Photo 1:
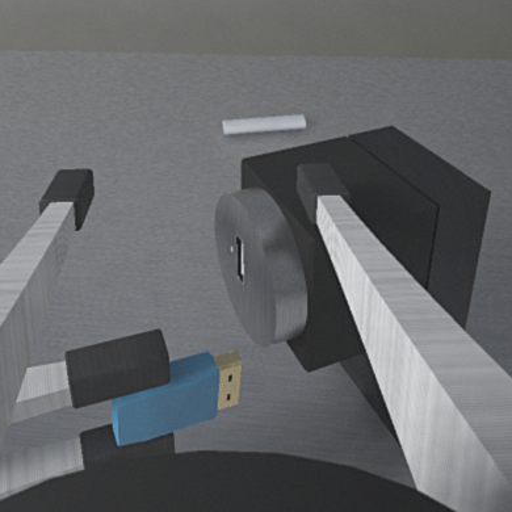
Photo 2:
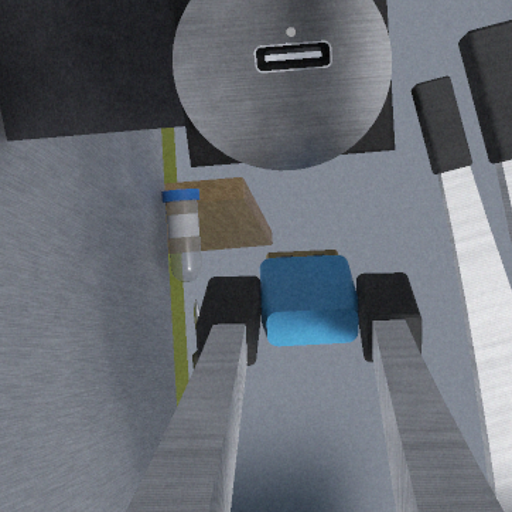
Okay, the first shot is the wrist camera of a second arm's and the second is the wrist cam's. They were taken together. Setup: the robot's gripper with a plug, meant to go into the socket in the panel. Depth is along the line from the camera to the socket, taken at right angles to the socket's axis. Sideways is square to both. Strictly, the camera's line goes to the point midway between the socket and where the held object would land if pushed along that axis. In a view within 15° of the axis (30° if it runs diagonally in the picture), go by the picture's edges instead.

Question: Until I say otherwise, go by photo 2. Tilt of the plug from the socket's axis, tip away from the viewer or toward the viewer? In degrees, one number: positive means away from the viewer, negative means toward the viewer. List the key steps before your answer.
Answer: If it were straight, the plug would be seen about 23° from end-on
It's seen about 23° from end-on
Its rear end leans 23 - 23 = 0°
Final answer: 0

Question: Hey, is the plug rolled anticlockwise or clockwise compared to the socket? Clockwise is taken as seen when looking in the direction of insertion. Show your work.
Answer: Across its tip, its midline runs from (266, 261) to (338, 258)
Matched to the socket, that would run from (266, 264) to (338, 256)
So it's rolled about 4° clockwise
Final answer: clockwise

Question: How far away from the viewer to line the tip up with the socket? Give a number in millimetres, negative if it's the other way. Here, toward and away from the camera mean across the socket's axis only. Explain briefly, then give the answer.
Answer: Photo 2: tip at (302, 260), socket at (293, 56)
Photo 1: tip at (237, 377), socket at (240, 259)
Let g be the gap along the axis, d the offset away from photo 2's camera, and s the offset to the right in photo 2
s ≈ 1.7 mm
In photo 2 it looks 42.1 mm out along the axis: 0.18 g + 0.98 d - 0.02 s = 42.1
In photo 1 it looks 8.2 mm out along the axis: 0.95 g - 0.21 d - 0.22 s = 8.2
Solving: g = 17.8 mm, d = 39.7 mm
Final answer: -39.7
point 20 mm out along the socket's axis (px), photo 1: (178, 276)
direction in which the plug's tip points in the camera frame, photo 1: [0.93, -0.13, 0.35]
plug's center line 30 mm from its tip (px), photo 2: (312, 325)
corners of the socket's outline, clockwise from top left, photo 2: (255, 47), (329, 41), (331, 65), (257, 71)
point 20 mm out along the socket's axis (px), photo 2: (293, 75)
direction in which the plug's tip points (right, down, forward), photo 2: [-0.10, -0.33, 0.94]
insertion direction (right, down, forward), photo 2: [-0.05, -0.33, 0.94]
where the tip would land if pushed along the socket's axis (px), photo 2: (301, 229)
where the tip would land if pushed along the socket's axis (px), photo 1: (301, 355)
